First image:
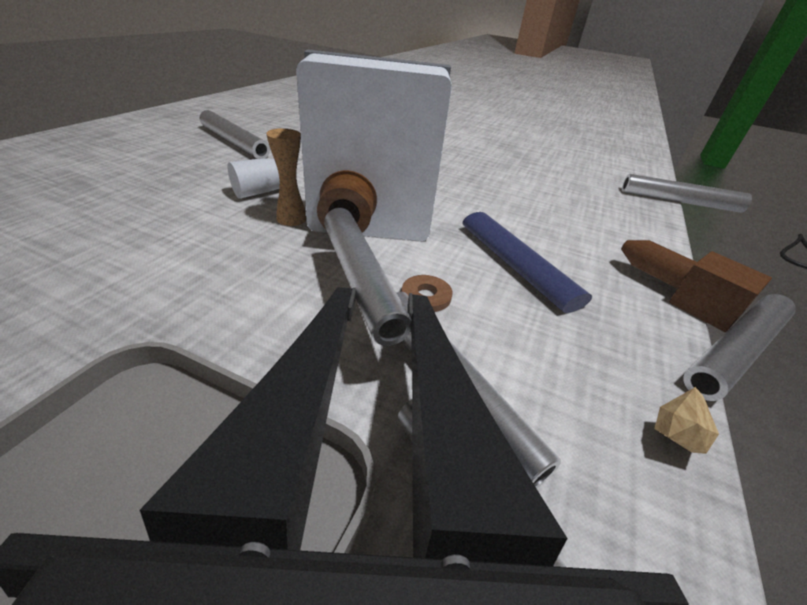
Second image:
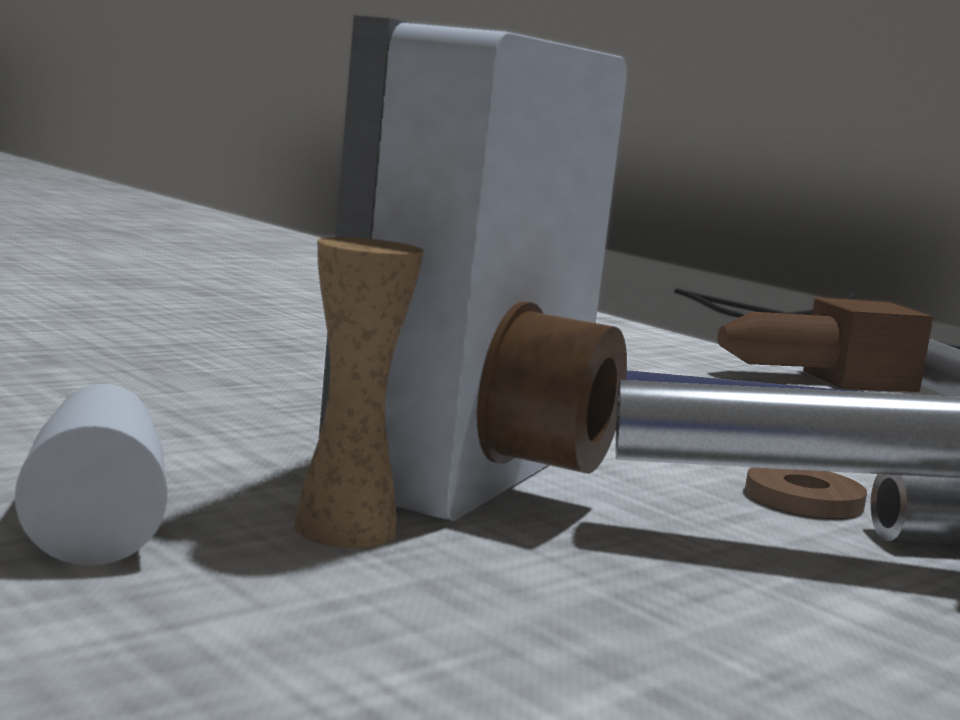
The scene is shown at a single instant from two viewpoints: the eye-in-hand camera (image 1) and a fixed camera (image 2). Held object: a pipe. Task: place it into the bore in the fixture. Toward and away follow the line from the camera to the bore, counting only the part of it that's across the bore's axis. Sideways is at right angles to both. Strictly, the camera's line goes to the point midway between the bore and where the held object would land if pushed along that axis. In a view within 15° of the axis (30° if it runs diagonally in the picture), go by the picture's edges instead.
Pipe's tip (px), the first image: (338, 221)
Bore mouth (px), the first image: (344, 213)
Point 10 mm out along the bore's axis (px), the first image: (341, 221)
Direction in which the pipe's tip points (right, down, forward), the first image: [-0.33, -0.57, 0.76]
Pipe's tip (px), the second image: (617, 419)
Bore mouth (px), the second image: (602, 400)
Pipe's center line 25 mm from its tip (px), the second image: (736, 426)
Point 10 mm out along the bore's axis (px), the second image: (646, 409)
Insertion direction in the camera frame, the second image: [-0.91, -0.18, 0.38]
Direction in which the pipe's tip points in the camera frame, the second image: [-1.00, -0.05, 0.07]
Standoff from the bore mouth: 5 mm
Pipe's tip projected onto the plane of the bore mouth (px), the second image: (596, 415)
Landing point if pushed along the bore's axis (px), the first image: (340, 217)
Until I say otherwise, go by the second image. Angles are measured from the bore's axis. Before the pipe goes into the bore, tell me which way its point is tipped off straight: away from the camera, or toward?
Toward
